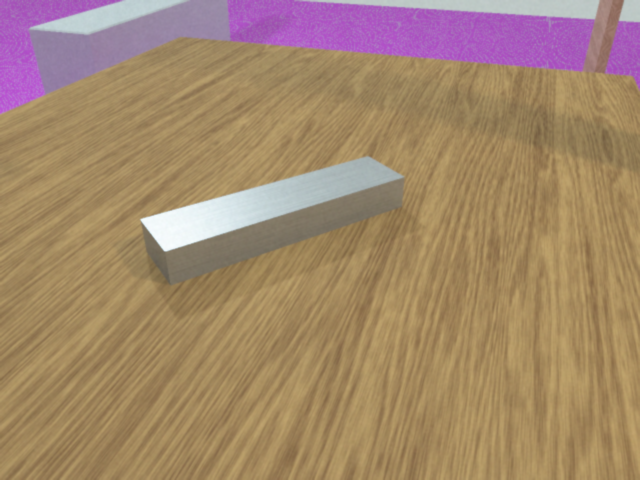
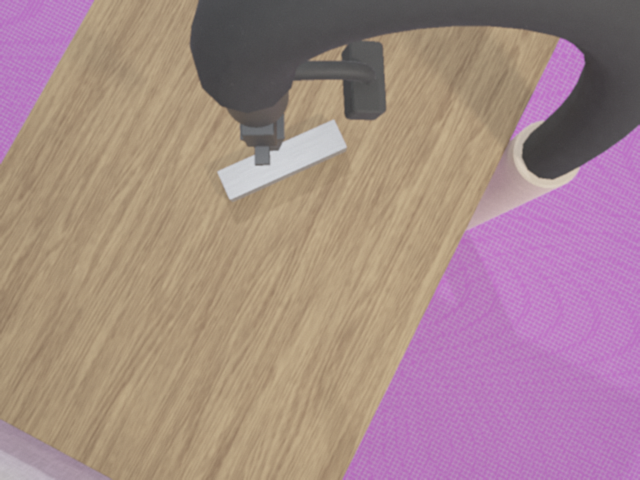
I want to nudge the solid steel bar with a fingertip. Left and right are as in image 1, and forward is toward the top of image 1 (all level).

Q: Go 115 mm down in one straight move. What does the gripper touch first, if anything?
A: Nothing
